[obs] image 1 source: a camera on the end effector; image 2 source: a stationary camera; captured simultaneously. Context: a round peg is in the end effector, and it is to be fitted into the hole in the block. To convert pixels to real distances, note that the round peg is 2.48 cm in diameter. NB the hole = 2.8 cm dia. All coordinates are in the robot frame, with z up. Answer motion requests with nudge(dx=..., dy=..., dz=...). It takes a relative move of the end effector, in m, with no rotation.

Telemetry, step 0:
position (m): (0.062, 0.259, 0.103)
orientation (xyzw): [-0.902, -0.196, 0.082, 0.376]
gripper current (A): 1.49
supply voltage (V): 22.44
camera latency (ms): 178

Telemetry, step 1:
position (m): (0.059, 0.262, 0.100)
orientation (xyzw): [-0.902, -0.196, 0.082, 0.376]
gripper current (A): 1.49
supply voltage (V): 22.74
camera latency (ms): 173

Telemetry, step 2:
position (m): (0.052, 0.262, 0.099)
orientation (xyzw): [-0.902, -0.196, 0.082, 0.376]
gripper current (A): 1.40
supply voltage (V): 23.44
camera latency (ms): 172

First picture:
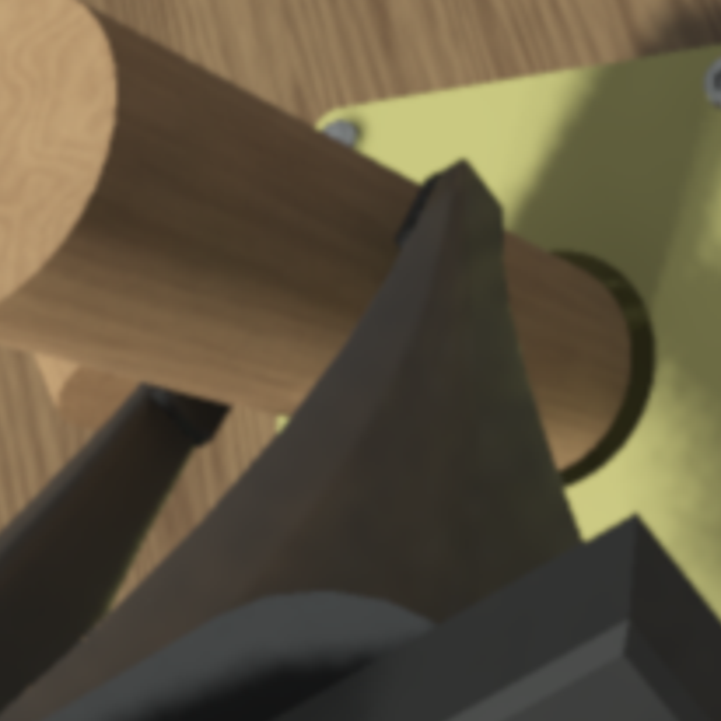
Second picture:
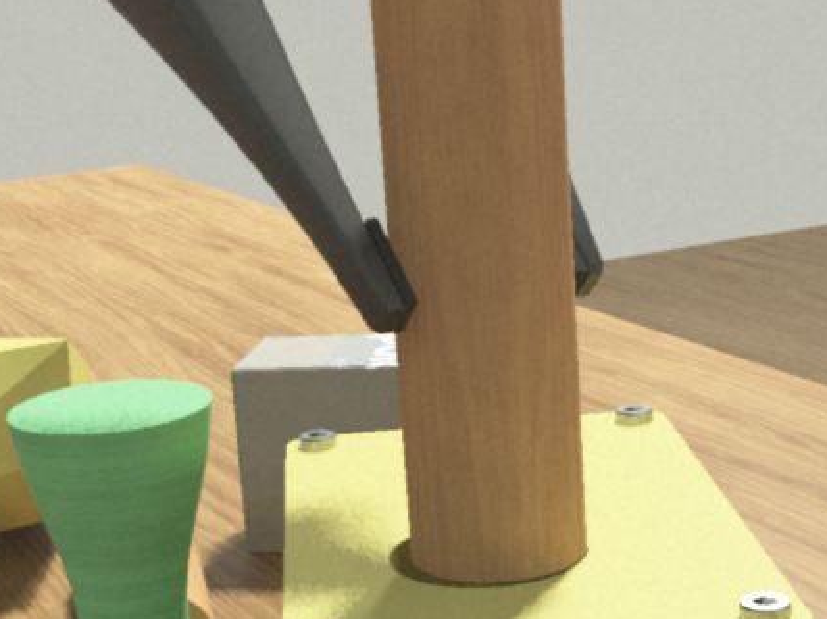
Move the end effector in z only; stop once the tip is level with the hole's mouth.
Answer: nudge(dx=0.000, dy=0.000, dz=0.000)
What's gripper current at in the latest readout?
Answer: 1.40 A
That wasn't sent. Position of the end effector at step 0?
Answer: (0.062, 0.259, 0.103)
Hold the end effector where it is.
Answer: nudge(dx=0.000, dy=0.000, dz=0.000)
